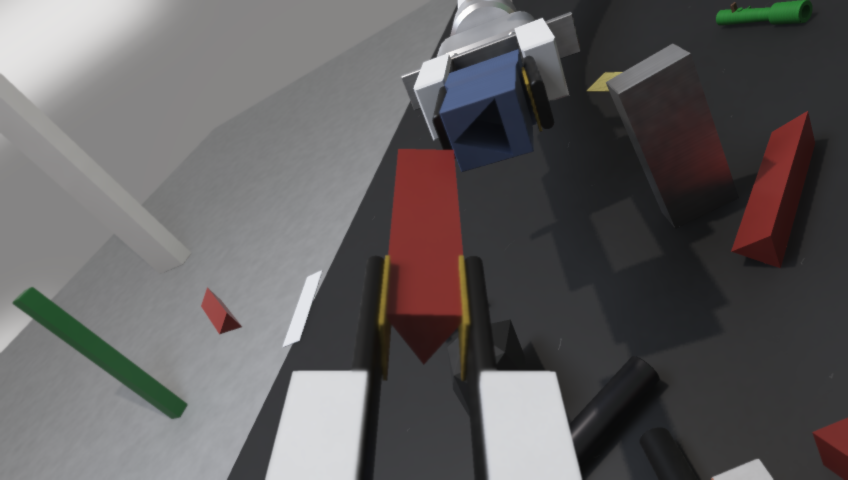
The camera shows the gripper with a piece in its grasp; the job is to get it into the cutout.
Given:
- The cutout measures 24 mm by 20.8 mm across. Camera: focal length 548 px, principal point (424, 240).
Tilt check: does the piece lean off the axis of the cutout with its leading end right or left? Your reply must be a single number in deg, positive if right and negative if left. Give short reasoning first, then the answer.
Leading end at (425, 163)
50 mm back along its center line: (425, 236)
If it were straight, that would be at (402, 226)
The difference has a component of 24.0 px right
At about 3.11 px/mm, that's 24.0 / 3.11 = 7.7 mm
Its rear end leans asin(7.7 / 50) = 9° that way, so its leading end points left
=> -9
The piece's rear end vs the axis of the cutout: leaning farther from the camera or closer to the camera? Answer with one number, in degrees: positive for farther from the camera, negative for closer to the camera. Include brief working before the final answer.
Leading end at (425, 163)
50 mm back along its center line: (425, 236)
If it were straight, that would be at (402, 226)
The difference has a component of 4.8 px farther from the camera
At about 2.64 px/mm, that's 4.8 / 2.64 = 1.8 mm
Its rear end leans asin(1.8 / 50) = 2° that way, so its leading end points closer to the camera
=> +2
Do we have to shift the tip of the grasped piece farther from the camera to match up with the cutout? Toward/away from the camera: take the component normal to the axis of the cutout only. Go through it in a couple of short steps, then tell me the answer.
Leading end at (425, 163), cutout at (486, 132)
Gap along the axis ≈ 6.0 mm
Pushed straight in, it lands at (427, 157)
Its miss has a component of 39.3 px farther from the camera
Scale that way ≈ 2.36 px/mm
Offset = 39.3 / 2.36 = 16.7 mm
=> No
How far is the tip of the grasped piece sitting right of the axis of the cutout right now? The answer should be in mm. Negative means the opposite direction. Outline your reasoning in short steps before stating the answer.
Leading end at (425, 163), cutout at (486, 132)
Gap along the axis ≈ 6.0 mm
Pushed straight in, it lands at (427, 157)
Its miss has a component of 50.9 px left
Scale that way ≈ 2.52 px/mm
Offset = 50.9 / 2.52 = 20.2 mm
=> -20.2
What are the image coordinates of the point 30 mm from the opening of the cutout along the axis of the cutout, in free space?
(482, 163)
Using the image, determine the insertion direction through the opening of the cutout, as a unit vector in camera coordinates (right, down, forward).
[0.15, -0.52, 0.84]
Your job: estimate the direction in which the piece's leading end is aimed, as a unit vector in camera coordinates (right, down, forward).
[0.00, -0.58, 0.81]
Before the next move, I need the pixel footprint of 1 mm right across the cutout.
2.6
